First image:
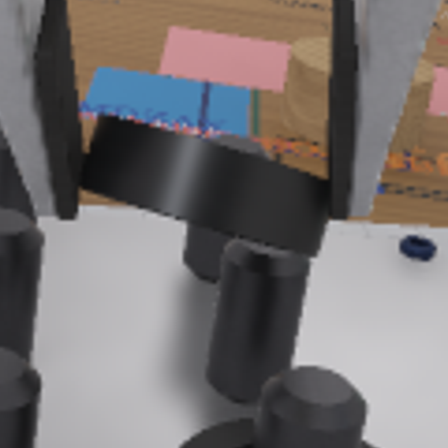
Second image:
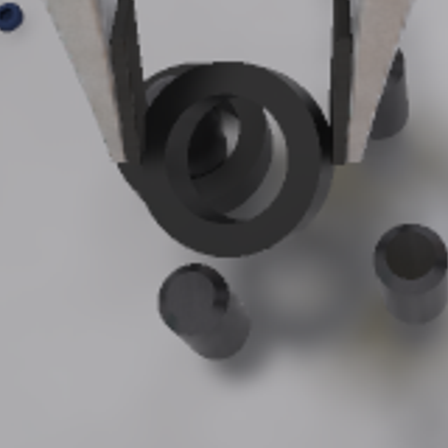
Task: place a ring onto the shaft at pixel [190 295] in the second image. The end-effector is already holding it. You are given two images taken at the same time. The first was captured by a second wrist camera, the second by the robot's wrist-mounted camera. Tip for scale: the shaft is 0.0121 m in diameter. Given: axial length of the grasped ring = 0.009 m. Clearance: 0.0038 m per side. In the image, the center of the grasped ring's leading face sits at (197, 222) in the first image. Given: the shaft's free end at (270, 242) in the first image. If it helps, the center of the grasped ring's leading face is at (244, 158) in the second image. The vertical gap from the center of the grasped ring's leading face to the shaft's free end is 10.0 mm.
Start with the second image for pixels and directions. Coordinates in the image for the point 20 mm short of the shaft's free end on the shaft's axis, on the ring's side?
(158, 259)

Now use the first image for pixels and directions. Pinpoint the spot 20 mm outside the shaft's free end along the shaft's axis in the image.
(294, 105)

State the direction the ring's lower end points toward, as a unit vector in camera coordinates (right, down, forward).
[-0.28, 0.96, -0.04]

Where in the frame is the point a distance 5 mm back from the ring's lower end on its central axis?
(209, 182)

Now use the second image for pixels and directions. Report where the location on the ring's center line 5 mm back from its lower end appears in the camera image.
(234, 158)

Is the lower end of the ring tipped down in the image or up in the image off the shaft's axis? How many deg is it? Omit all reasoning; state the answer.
Up, 23 degrees

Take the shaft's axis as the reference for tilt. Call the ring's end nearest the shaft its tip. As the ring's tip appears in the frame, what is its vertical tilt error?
Tip tilted up

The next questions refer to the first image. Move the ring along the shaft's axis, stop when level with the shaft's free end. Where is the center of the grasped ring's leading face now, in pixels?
(185, 297)

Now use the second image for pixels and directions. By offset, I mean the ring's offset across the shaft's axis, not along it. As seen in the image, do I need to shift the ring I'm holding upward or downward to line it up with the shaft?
downward

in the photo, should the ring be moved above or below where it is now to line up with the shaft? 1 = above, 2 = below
2

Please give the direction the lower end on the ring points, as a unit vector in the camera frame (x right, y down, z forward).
[0.28, 0.03, 0.96]

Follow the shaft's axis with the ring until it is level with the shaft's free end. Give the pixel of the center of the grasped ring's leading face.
(255, 180)

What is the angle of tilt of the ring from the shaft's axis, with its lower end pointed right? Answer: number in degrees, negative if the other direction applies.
8

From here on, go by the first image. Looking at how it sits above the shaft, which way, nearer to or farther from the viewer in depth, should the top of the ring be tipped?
Toward the viewer

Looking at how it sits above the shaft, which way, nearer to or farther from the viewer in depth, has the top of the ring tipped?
Away from the viewer
